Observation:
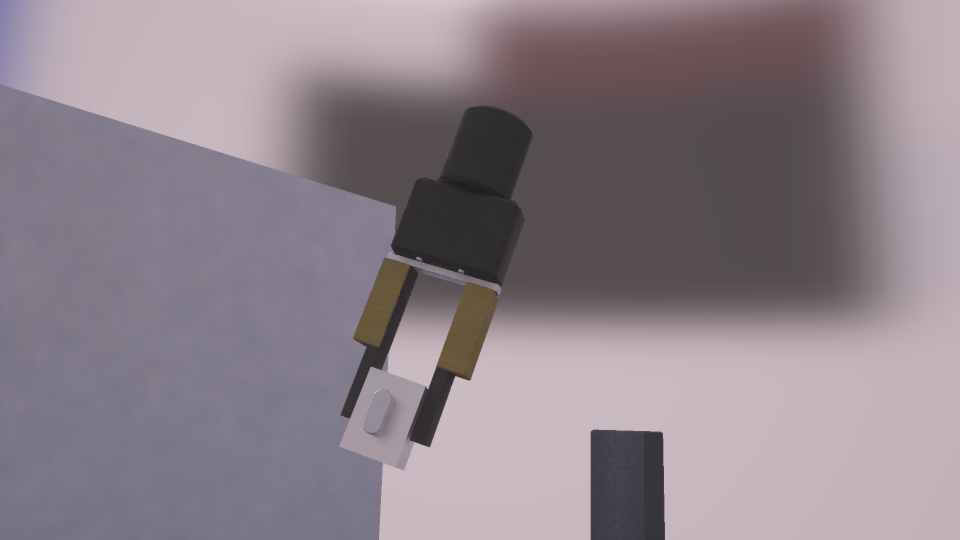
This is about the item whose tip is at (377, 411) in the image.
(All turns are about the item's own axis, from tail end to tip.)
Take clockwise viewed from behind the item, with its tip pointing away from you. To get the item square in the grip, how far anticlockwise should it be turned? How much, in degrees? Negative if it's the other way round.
0
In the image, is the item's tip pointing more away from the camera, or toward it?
toward
